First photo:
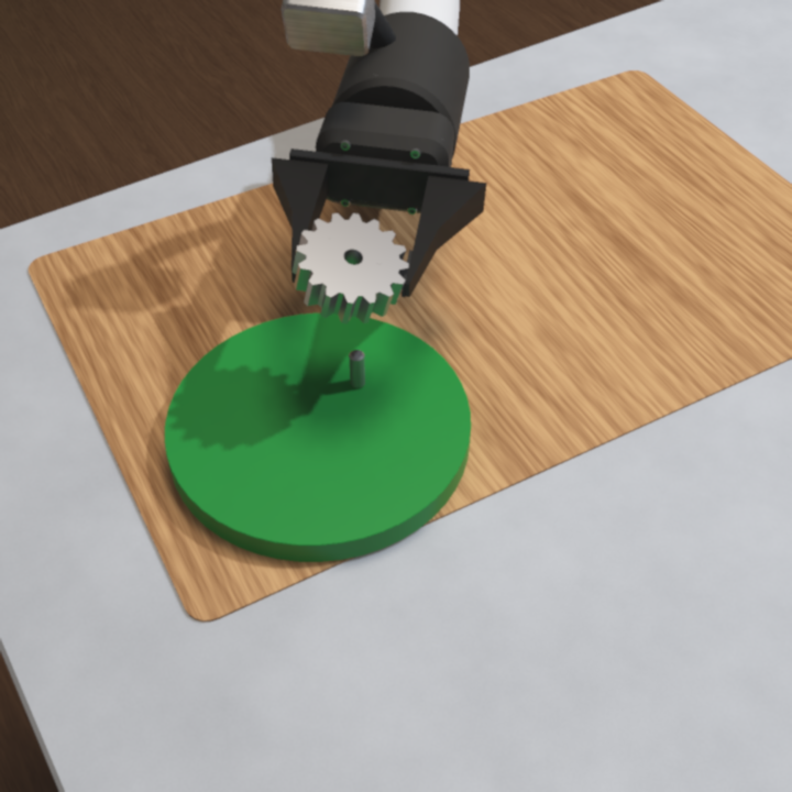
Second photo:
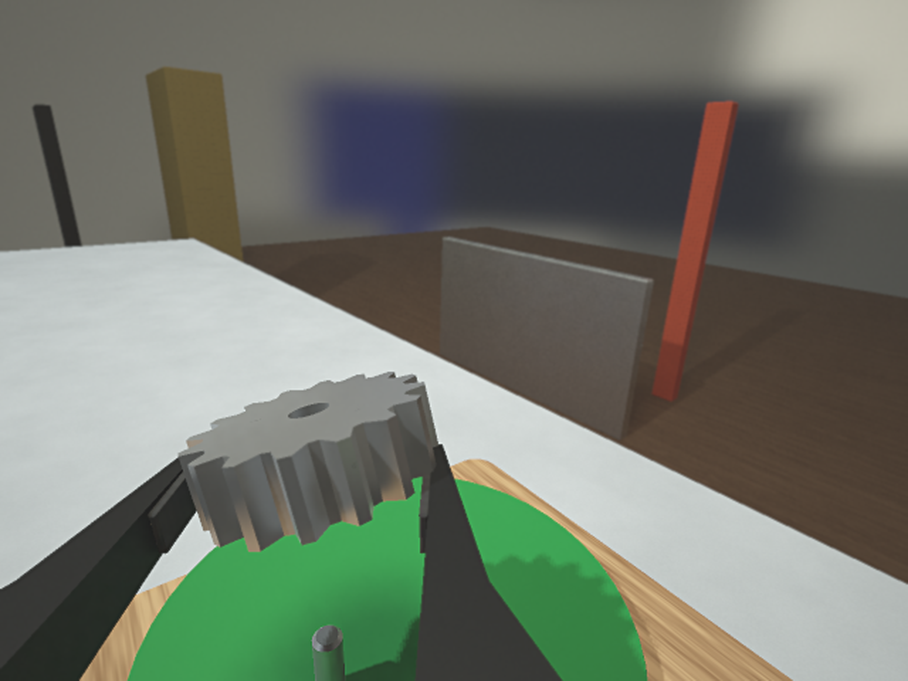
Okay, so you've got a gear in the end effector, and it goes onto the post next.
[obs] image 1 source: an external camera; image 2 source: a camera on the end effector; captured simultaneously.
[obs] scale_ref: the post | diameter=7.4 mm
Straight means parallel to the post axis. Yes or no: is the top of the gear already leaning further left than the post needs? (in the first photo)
no
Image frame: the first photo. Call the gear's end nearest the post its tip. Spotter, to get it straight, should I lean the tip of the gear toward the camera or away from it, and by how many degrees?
Toward the camera, 12°
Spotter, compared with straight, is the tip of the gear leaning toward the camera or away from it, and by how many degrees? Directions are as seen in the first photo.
Away from the camera, 12°
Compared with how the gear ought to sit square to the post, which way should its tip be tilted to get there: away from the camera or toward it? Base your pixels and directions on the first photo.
Toward it
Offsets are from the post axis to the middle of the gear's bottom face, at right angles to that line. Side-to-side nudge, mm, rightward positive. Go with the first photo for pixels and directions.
2.6 mm
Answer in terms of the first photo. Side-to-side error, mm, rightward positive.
-2.6 mm
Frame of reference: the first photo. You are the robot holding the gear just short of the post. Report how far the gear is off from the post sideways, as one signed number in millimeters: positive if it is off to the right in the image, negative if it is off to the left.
-2.6 mm
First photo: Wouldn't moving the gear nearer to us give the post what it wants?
Yes
